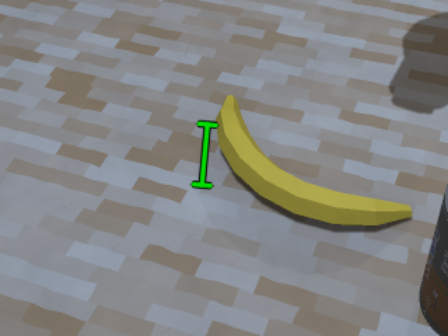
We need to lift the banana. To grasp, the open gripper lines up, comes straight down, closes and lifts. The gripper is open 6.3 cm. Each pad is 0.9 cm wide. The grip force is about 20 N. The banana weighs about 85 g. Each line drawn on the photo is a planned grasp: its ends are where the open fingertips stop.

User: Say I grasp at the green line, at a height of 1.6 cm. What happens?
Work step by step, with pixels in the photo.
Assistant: Open fingertips: (207, 124) and (201, 185)
Way in: clear.
Between the pads: nothing. They close 0.6 cm to the side of it.
Answer: The fingers miss it, and close on air.
